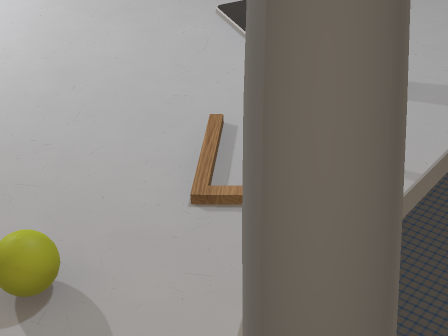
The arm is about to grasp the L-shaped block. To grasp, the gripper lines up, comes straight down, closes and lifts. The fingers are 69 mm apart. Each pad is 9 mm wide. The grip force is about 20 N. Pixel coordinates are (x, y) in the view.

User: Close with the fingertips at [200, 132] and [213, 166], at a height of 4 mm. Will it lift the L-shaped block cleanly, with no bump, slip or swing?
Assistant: No
